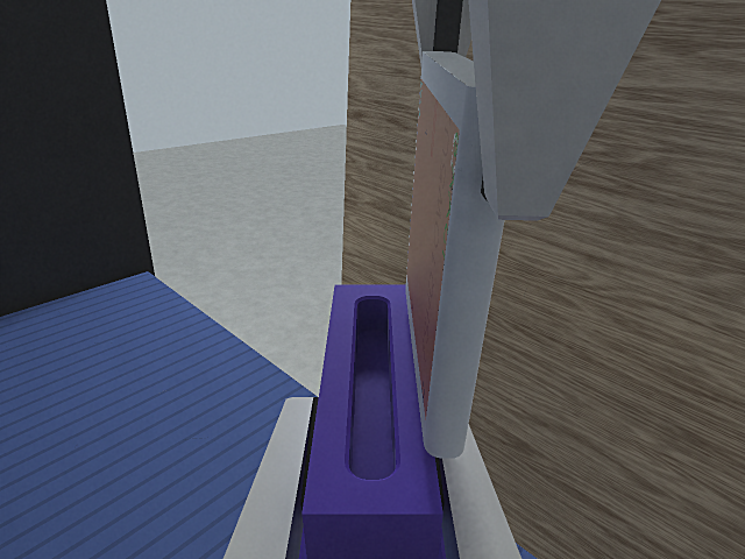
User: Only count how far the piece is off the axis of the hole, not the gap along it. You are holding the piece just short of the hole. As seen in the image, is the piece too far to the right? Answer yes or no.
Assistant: Yes

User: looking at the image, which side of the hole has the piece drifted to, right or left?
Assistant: right

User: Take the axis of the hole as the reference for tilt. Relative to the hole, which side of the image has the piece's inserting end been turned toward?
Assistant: Left

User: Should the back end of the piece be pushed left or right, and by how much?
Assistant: Left, 2°

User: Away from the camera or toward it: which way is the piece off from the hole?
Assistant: away

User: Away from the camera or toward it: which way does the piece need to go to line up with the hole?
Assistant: toward

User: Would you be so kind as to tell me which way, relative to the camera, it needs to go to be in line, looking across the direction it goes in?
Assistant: Toward the camera
